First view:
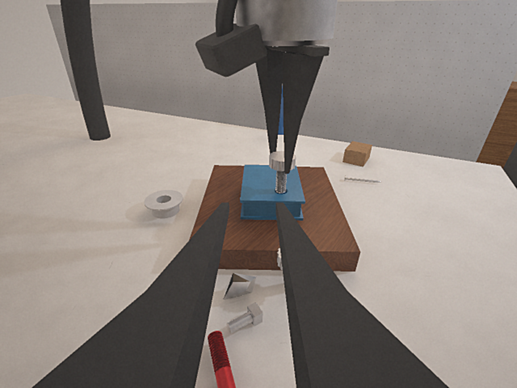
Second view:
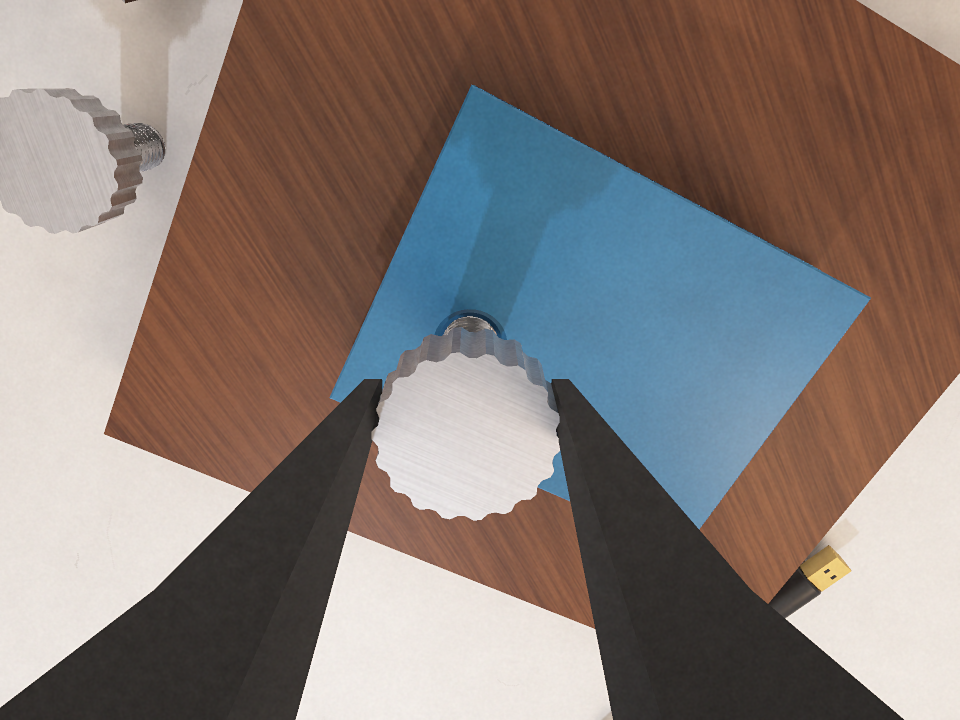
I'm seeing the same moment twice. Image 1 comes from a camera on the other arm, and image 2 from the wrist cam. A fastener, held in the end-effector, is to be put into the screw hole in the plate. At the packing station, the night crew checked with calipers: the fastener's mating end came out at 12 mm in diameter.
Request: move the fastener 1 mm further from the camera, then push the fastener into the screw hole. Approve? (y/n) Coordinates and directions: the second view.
Yes. It's already straight, so go ahead.
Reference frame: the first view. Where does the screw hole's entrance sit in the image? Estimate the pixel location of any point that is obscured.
[281, 190]
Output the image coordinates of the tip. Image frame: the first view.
[280, 190]
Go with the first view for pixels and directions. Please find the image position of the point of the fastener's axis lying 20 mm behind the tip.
[281, 175]
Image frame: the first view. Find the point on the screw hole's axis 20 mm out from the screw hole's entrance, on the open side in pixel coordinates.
[282, 175]
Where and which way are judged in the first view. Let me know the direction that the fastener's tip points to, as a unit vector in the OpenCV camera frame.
[-0.01, 0.86, 0.51]
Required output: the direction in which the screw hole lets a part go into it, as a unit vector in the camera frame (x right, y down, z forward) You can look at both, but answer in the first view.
[-0.02, 0.86, 0.52]
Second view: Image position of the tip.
[469, 341]
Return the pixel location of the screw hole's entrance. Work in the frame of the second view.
[470, 344]
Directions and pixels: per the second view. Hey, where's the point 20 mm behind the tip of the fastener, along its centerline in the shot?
[468, 379]
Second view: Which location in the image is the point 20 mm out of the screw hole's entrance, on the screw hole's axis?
[468, 383]
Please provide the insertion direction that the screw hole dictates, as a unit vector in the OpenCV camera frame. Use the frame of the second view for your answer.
[0.00, -0.38, 0.93]
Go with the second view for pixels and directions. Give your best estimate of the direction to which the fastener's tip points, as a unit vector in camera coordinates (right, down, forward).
[-0.01, -0.37, 0.93]
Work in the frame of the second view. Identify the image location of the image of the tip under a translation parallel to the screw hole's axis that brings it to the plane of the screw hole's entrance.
[469, 341]
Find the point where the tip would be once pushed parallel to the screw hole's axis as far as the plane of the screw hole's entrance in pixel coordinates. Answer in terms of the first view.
[280, 190]
